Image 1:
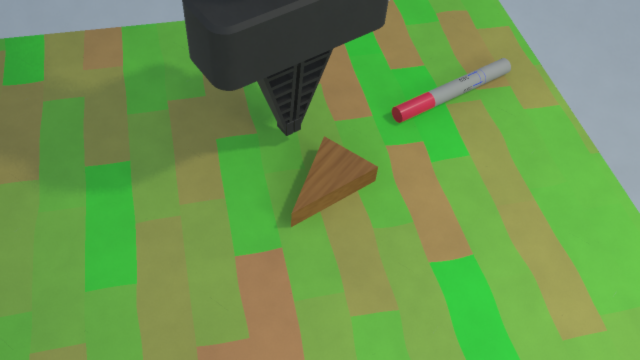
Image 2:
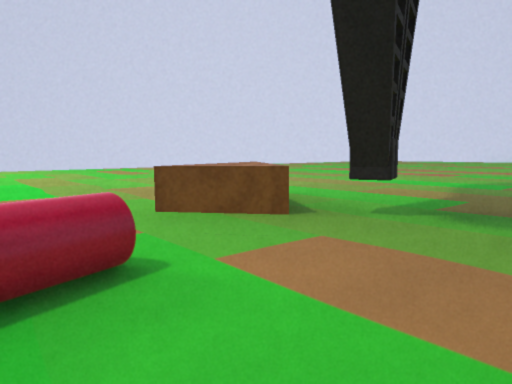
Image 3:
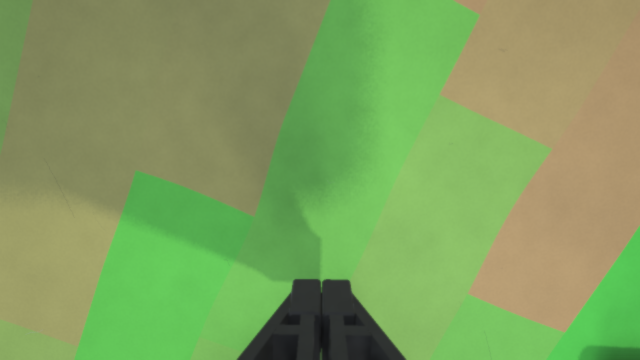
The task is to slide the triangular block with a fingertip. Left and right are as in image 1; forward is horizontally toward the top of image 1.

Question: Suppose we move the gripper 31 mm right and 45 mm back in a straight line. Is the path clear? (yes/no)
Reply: no
